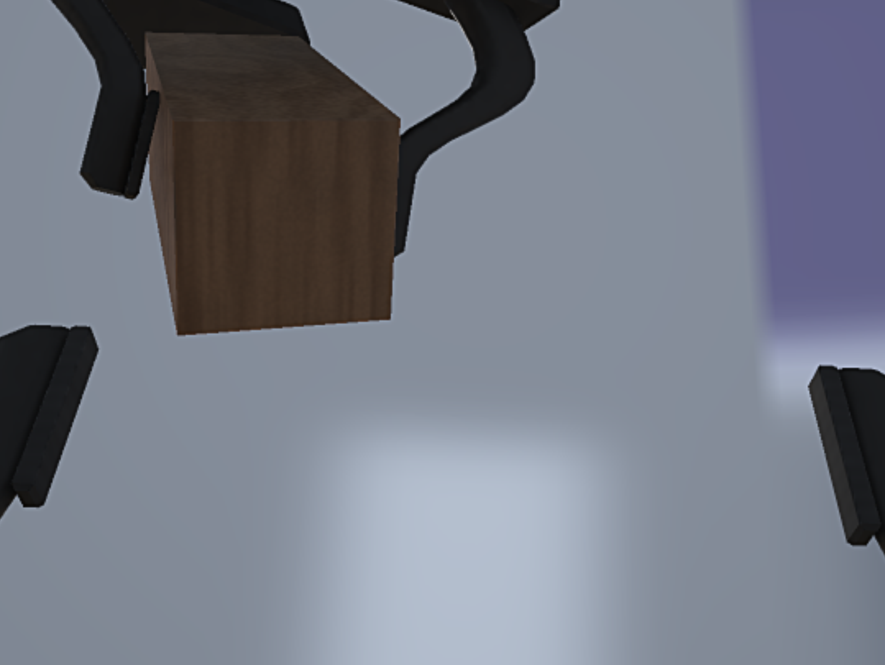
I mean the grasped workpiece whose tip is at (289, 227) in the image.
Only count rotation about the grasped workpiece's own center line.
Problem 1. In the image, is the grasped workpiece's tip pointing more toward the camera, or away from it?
Toward
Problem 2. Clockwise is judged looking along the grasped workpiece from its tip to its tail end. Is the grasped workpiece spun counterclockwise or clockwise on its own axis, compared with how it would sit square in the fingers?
Counterclockwise
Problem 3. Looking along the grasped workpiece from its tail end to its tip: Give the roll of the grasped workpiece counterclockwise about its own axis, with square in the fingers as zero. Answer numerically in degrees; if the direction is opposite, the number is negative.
-17
